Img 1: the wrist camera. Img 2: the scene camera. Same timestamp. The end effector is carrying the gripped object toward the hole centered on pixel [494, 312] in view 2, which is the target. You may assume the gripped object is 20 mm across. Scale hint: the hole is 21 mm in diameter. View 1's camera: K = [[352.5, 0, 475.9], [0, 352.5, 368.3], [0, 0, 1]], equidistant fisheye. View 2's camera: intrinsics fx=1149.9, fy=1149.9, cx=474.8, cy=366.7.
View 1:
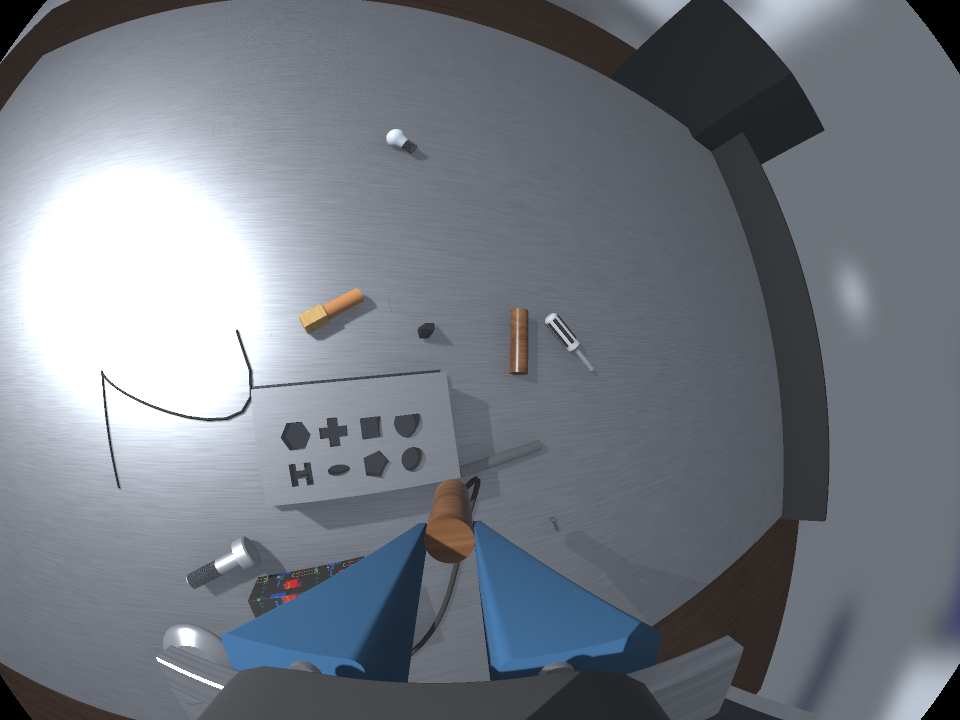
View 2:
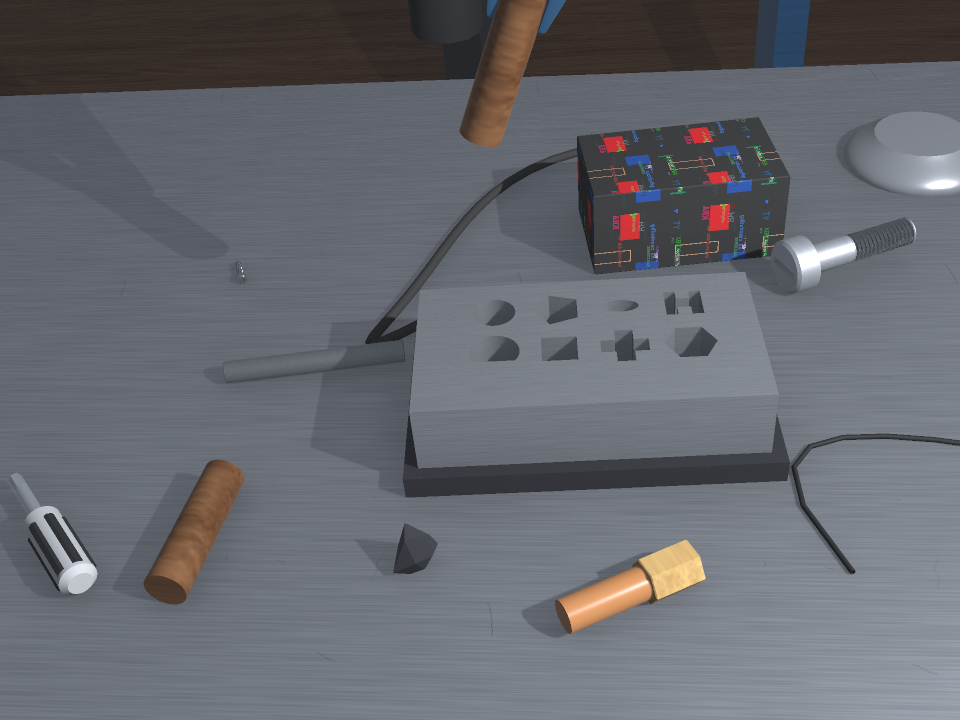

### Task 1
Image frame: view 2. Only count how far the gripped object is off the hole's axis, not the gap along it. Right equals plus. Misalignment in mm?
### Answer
0.8 mm
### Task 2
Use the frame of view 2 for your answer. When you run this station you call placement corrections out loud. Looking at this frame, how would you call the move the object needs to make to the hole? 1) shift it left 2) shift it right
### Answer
1
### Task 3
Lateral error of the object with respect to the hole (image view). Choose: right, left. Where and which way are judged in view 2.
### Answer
Right
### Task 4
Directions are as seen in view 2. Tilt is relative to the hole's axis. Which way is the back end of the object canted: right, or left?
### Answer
It's canted right.
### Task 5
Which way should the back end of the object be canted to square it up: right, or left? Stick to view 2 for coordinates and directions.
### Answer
It should be canted left.
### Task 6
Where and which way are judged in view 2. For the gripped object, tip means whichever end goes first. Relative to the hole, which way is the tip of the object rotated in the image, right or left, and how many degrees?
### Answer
Left, 20.3 degrees
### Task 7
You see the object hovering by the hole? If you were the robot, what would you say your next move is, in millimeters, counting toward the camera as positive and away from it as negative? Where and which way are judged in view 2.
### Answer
+13.5 mm
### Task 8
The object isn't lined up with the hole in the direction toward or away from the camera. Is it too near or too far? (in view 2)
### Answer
Too far
